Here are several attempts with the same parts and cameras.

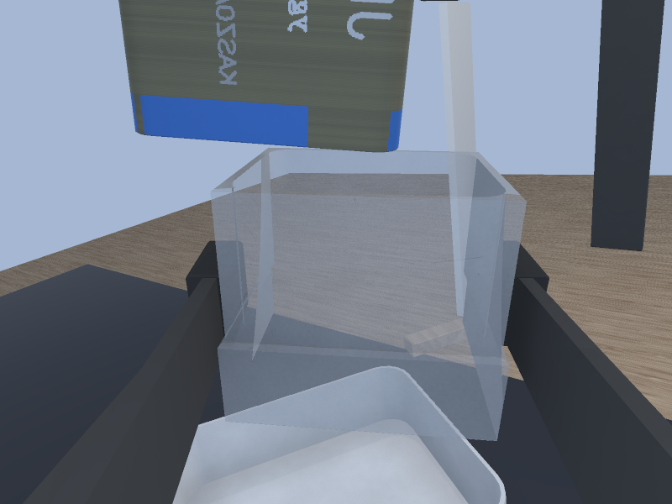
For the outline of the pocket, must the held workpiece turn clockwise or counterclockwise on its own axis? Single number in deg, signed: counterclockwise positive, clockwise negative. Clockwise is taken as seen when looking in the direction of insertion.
0
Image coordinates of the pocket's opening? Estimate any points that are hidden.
[368, 168]
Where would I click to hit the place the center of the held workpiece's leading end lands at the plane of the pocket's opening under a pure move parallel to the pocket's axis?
[283, 165]

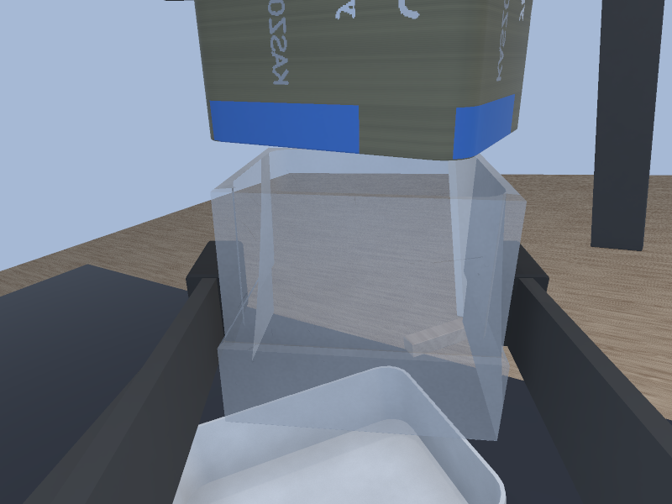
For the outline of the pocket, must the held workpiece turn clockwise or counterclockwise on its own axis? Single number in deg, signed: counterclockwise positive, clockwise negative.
25
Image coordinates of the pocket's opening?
[368, 168]
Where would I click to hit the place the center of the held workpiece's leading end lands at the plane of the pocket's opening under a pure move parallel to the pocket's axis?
[366, 178]

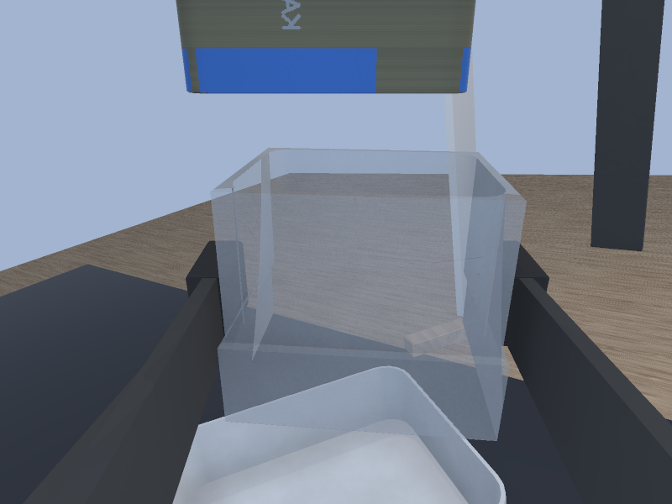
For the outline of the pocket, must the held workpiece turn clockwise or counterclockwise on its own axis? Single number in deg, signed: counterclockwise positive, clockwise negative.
-3
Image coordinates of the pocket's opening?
[368, 168]
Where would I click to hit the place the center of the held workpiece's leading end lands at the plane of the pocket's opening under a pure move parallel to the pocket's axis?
[330, 167]
